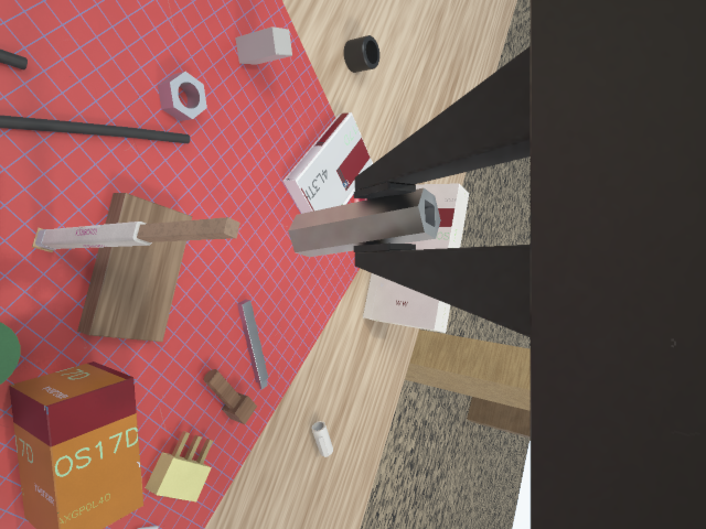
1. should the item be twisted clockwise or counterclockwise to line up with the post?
clockwise
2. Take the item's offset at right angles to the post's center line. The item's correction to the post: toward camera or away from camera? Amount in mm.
Toward camera, 4.5 mm.
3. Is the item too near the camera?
No
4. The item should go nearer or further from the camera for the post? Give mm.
Nearer, 4.5 mm.
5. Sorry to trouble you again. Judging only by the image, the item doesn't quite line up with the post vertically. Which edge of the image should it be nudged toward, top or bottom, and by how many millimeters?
Top, 4.3 mm
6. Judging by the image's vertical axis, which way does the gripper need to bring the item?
Up
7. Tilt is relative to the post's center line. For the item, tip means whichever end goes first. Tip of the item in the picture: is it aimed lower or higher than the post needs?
lower
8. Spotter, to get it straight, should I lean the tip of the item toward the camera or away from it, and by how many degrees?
Away from the camera, 1.5°
